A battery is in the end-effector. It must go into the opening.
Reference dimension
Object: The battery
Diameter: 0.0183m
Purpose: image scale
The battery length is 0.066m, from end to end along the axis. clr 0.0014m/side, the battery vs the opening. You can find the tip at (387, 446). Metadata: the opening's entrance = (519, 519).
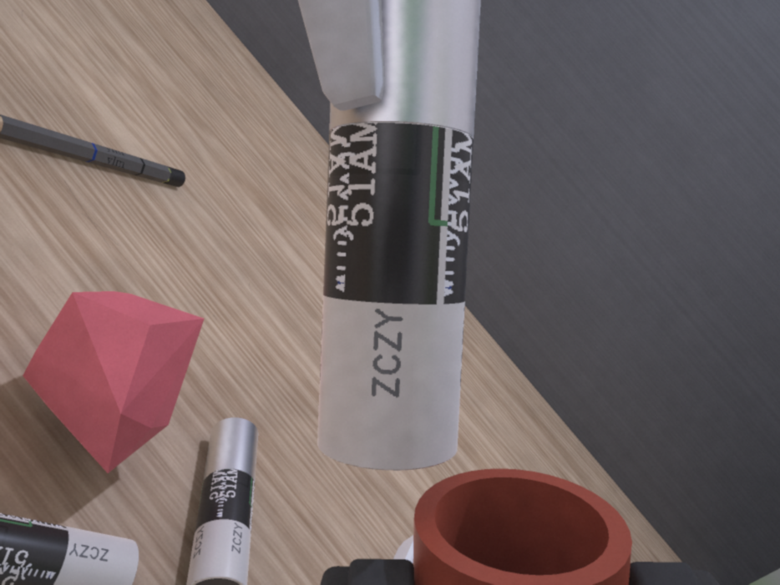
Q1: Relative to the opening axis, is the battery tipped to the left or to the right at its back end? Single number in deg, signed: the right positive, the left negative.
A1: 1
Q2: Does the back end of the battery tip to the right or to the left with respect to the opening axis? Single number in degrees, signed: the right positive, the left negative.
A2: 1
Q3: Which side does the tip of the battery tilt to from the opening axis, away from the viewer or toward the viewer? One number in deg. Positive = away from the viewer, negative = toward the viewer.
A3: -7
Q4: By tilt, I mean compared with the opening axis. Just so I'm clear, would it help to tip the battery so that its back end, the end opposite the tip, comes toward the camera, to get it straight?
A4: Yes
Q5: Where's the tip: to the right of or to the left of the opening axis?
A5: Left
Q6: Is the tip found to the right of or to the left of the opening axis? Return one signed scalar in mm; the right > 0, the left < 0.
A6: -17.1
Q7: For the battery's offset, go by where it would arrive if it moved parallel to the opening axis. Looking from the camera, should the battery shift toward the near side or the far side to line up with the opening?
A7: Near side
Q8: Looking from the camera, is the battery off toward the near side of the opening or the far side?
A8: Far side
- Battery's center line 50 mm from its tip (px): (404, 59)
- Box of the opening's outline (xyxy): [434, 477, 608, 574]
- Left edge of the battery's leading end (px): (319, 441)
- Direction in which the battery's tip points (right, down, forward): [-0.05, 1.00, 0.06]
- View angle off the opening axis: 59 degrees
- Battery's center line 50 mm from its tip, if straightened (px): (390, 45)
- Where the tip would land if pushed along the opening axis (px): (386, 494)
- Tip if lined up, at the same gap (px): (522, 468)
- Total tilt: 7 degrees
